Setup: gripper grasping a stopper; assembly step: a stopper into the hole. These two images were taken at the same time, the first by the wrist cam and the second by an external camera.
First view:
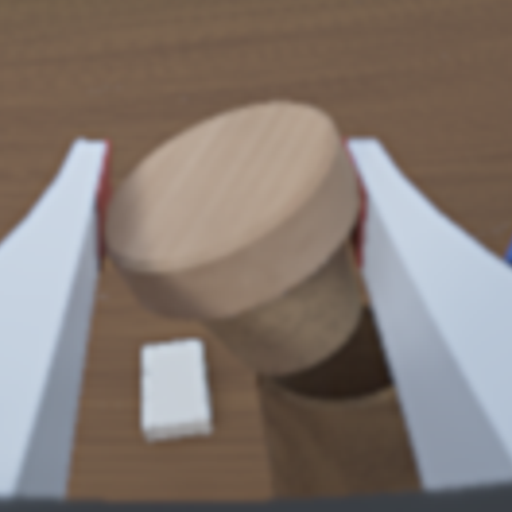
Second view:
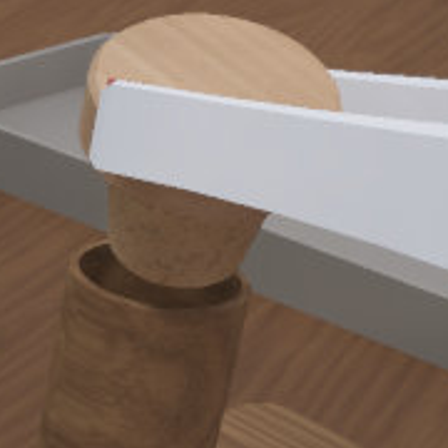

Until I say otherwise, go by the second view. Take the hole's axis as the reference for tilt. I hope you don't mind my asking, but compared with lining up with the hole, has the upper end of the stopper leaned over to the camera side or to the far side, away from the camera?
Camera side
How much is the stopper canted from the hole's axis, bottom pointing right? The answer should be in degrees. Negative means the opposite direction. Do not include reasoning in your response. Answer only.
-1.9
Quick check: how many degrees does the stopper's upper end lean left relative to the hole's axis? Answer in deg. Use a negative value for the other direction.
-1.9
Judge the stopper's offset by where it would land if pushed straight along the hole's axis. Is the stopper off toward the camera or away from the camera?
toward the camera
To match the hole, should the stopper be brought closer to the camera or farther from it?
Farther
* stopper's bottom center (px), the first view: (296, 323)
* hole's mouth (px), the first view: (344, 349)
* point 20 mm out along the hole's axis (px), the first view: (333, 244)
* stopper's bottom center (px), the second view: (176, 242)
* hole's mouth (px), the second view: (159, 273)
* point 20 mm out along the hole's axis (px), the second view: (183, 154)
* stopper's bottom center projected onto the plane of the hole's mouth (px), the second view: (166, 292)
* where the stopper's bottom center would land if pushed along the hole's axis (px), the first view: (302, 366)
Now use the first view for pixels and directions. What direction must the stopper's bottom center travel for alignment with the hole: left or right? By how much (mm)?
right, 6.9 mm
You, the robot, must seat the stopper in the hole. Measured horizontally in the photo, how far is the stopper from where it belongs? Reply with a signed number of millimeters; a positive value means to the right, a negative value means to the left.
-6.9 mm
